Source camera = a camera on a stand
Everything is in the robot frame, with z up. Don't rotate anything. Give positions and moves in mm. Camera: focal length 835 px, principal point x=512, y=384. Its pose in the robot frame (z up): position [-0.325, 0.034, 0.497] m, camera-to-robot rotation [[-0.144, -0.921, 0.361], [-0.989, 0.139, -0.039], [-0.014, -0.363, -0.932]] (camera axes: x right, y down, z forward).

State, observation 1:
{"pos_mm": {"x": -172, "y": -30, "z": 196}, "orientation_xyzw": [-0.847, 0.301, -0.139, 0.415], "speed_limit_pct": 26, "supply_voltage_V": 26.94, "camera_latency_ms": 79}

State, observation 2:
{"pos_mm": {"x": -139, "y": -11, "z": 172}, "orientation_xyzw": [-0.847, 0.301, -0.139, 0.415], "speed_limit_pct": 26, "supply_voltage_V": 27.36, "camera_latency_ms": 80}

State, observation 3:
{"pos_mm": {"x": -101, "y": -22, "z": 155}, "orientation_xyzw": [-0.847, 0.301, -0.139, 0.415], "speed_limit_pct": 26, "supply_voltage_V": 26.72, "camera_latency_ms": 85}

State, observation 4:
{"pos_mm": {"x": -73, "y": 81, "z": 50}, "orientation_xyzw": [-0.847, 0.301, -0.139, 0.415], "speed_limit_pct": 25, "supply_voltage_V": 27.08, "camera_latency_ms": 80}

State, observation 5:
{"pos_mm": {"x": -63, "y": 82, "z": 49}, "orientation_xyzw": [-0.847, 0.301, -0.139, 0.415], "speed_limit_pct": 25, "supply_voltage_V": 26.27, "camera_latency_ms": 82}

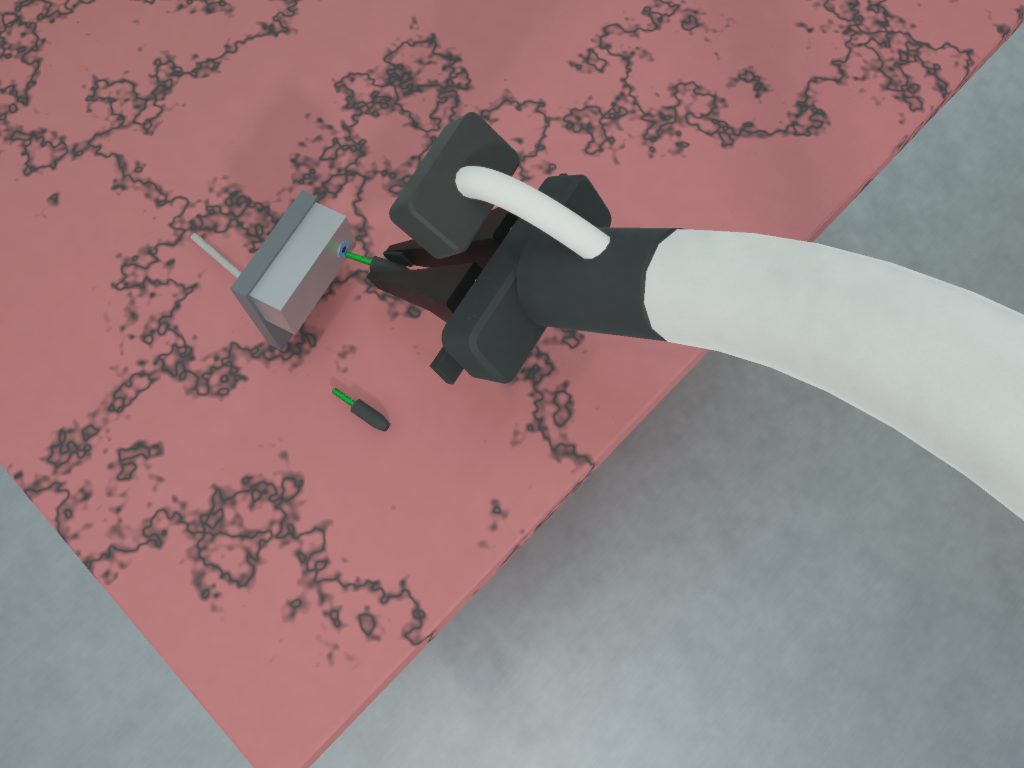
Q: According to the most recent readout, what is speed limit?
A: 25%
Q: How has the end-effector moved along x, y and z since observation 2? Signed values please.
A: {"x": 76, "y": 93, "z": -123}
